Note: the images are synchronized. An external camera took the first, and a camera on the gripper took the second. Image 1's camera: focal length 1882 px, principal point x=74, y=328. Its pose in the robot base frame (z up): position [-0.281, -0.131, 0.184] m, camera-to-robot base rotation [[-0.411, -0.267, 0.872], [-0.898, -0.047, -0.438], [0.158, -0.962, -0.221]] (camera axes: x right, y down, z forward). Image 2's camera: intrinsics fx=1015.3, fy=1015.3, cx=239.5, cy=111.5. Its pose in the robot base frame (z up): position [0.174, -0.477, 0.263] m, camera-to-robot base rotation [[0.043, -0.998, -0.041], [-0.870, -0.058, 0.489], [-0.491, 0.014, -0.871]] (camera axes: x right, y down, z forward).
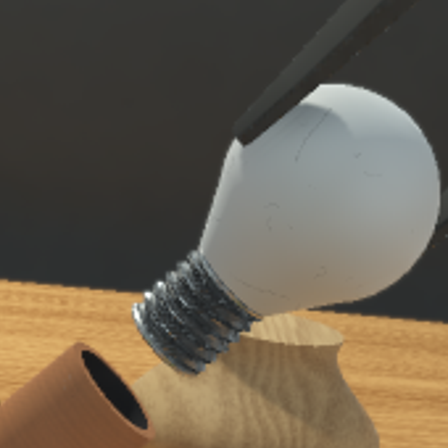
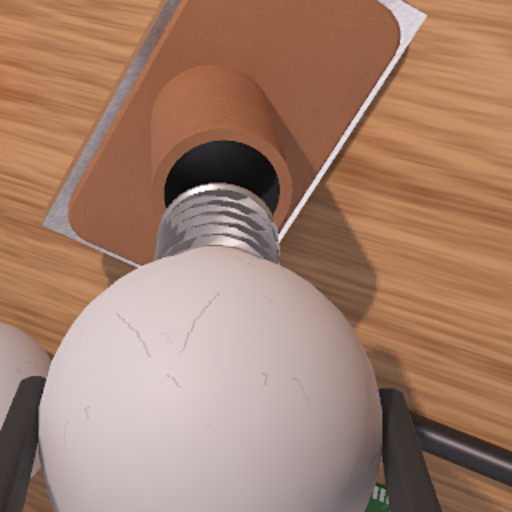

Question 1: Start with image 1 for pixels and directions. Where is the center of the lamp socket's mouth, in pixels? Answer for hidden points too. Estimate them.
x=115, y=389

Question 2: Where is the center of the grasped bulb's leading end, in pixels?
x=162, y=342

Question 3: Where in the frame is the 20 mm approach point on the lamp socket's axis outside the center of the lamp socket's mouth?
x=172, y=342

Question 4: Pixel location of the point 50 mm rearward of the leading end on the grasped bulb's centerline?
x=304, y=216

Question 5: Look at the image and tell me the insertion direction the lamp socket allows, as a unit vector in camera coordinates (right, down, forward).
[-0.75, 0.62, 0.23]

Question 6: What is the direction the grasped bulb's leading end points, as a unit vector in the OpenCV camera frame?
[-0.70, 0.64, 0.30]

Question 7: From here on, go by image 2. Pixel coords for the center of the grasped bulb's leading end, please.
x=218, y=232

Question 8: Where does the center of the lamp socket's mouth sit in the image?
x=222, y=193

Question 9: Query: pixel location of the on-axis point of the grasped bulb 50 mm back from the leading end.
x=212, y=387

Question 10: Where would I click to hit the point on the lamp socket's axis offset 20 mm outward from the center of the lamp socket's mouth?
x=228, y=235

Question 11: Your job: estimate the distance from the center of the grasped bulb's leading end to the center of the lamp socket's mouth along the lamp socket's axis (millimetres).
18 mm

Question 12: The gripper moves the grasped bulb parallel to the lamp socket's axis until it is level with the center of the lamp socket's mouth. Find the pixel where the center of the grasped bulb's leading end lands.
x=213, y=193

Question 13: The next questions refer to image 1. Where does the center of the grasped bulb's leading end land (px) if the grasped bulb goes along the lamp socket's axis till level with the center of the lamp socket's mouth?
x=110, y=385

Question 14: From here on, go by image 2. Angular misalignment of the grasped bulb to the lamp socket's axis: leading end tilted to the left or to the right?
right

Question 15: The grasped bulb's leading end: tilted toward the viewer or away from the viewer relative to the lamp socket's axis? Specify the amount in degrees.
toward, 2°

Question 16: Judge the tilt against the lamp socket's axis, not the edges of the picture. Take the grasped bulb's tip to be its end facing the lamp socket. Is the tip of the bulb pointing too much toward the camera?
Yes
